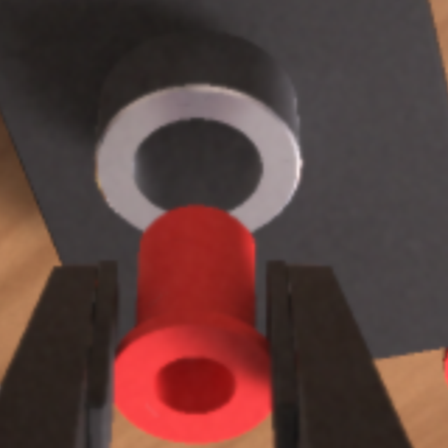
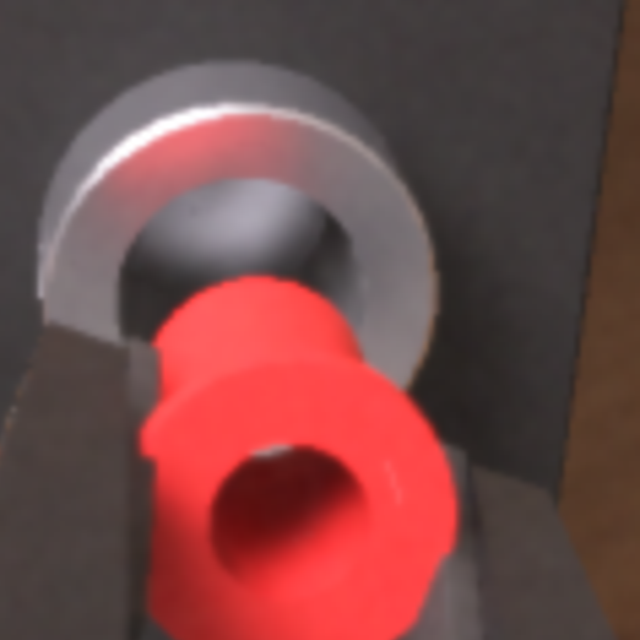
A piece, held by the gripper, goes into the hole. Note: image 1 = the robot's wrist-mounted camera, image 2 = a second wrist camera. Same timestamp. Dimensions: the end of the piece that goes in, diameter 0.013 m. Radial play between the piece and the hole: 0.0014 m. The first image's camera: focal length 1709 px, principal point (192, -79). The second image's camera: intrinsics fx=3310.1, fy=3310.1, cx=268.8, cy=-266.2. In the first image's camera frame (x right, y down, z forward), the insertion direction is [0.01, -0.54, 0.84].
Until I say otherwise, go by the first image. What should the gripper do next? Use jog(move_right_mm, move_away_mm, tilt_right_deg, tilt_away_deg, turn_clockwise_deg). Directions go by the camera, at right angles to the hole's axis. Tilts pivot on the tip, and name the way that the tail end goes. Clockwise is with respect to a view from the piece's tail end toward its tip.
jog(0.0, 0.5, 0, 0, 0)
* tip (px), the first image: (197, 249)
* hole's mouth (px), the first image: (197, 169)
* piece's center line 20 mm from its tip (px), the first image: (194, 384)
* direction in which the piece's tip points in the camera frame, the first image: [0.01, -0.54, 0.84]
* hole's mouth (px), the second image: (241, 299)
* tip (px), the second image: (256, 386)
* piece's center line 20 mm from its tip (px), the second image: (289, 520)
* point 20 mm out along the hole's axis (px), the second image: (268, 412)
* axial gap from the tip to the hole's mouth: 0.0143 m
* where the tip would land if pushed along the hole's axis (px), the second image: (237, 306)
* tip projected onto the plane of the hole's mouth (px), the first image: (197, 165)
